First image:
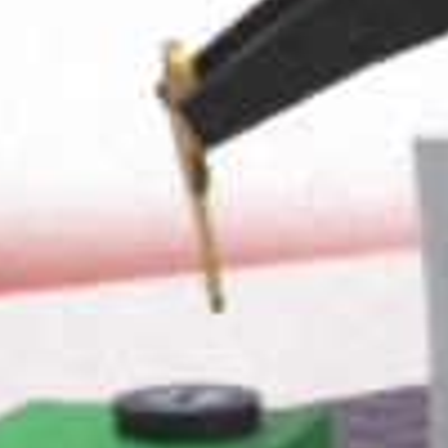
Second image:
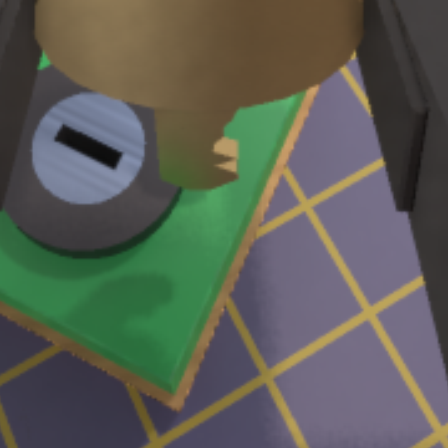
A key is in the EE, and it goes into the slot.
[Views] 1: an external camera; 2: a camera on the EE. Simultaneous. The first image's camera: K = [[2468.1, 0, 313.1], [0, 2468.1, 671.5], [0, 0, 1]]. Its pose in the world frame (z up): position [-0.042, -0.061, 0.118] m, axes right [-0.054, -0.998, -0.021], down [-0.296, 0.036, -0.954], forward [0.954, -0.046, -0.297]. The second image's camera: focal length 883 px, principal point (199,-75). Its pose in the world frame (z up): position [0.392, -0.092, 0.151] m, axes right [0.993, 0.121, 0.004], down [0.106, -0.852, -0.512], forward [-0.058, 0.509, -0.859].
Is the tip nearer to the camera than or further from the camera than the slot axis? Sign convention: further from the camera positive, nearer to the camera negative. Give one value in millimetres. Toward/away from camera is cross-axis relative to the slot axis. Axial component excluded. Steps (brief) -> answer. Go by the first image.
The first image: tip at (217,311), slot at (187,397)
The second image: tip at (199,181), slot at (88,146)
Let g be the gap along the axis, d the offset away from the first image's camera, and s the offset to the right in the first image
s ≈ 5.7 mm
In the first image it looks 14.7 mm out along the axis: 0.98 g + 0.19 d = 14.7
In the second image it looks 10.4 mm across the axis (right is positive): 0.87 d - 0.49 s = 10.4
Solving: g = 12.1 mm, d = 15.2 mm
Final answer: +15.2

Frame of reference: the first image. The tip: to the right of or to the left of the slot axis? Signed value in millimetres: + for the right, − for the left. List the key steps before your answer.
Tip at (217,311), slot at (187,397)
Gap along the axis ≈ 12.1 mm
Pushed straight in, it lands at (219,380)
Its miss has a component of 33.0 px to the right
Scale that way ≈ 5.77 px/mm
Offset = 33.0 / 5.77 = 5.7 mm
Final answer: +5.7

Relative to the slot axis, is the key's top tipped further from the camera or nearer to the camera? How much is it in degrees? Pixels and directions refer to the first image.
Nearer, 1 deg

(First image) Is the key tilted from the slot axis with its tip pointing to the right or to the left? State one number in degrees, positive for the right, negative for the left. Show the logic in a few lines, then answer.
Tip at (217,311)
30 mm back along its center line: (188,139)
If it were straight, that would be at (211,137)
The difference has a component of 23.5 px to the left
At about 5.84 px/mm, that's 23.5 / 5.84 = 4.0 mm
Its top leans asin(4.0 / 30) = 8° that way, so its tip points to the right
Final answer: +8

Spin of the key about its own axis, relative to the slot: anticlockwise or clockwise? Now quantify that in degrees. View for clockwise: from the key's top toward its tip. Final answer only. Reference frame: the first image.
Anticlockwise, 26 deg

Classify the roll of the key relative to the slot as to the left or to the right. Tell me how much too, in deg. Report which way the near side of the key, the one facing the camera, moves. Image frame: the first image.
Right, 26 deg

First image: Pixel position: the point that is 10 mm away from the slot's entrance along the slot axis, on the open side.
(185,338)

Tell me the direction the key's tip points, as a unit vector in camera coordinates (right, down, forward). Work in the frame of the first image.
[0.15, 0.93, 0.32]

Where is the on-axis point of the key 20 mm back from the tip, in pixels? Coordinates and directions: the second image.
(199,98)

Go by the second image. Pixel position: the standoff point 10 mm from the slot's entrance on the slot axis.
(79,121)

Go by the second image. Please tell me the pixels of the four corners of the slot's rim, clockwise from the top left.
(62,123), (124,153), (115,170), (53,140)

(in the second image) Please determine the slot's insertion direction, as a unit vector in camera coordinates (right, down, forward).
[0.00, 0.51, 0.86]

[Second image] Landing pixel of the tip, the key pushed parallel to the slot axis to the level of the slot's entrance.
(199,206)
